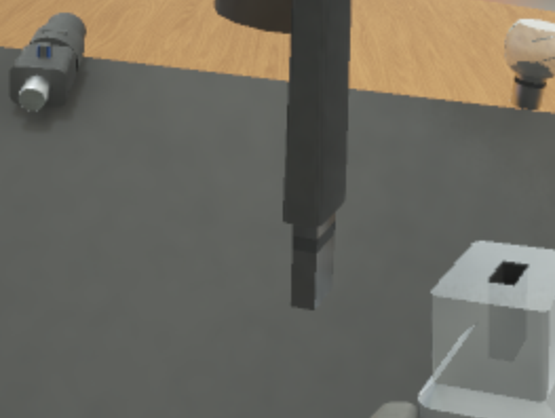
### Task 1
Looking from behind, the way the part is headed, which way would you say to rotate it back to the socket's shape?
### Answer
Clockwise.

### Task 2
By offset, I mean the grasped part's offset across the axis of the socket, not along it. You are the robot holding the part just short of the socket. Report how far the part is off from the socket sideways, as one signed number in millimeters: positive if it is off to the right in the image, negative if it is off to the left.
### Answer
-19 mm

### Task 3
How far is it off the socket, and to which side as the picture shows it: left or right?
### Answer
19 mm to the left

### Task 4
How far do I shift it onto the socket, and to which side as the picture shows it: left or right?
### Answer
19 mm to the right

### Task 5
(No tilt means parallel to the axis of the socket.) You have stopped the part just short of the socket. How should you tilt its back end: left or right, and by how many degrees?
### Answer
Left, 6°

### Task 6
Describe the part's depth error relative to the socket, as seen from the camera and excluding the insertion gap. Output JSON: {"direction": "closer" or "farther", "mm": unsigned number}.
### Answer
{"direction": "closer", "mm": 7}

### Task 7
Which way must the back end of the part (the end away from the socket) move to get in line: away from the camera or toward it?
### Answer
Away from the camera

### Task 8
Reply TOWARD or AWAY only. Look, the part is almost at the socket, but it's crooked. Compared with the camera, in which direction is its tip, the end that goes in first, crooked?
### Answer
AWAY
